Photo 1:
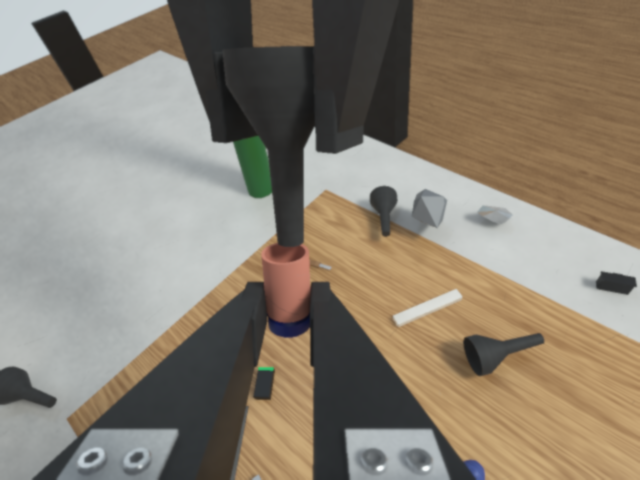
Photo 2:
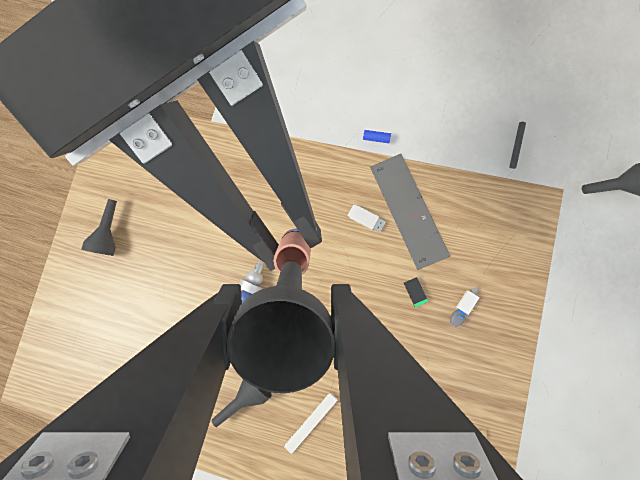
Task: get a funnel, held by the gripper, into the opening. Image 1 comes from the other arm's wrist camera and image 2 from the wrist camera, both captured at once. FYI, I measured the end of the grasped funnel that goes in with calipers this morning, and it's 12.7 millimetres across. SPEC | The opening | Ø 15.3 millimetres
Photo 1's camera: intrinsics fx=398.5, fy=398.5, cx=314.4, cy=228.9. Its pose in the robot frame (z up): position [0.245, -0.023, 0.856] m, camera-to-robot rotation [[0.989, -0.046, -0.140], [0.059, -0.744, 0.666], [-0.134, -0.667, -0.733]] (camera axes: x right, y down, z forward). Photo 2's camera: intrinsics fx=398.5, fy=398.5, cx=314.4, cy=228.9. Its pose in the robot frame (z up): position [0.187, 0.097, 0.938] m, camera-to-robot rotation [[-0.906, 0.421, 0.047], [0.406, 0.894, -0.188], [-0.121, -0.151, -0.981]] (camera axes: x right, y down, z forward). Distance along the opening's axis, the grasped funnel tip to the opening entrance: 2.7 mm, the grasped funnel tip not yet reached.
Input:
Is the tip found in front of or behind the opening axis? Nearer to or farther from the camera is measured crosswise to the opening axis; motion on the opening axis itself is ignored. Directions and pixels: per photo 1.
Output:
Behind
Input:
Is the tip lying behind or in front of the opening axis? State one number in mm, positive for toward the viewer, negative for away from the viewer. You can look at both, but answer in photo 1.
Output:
-3
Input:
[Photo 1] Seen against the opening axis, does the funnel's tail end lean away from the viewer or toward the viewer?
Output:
Away
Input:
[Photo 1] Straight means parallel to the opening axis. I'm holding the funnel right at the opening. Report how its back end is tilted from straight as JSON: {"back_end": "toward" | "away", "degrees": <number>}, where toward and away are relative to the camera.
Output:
{"back_end": "away", "degrees": 3}
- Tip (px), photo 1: [290, 241]
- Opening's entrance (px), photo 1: [285, 252]
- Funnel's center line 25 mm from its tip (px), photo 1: [287, 177]
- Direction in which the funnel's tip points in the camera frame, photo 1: [0.03, 0.92, 0.38]
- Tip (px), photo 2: [291, 271]
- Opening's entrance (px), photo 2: [291, 261]
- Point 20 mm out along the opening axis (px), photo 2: [287, 275]
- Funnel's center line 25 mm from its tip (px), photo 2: [288, 293]
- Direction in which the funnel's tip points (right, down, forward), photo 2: [0.00, -0.28, 0.96]
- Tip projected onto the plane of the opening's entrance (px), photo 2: [291, 269]
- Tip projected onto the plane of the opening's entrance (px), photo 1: [291, 247]
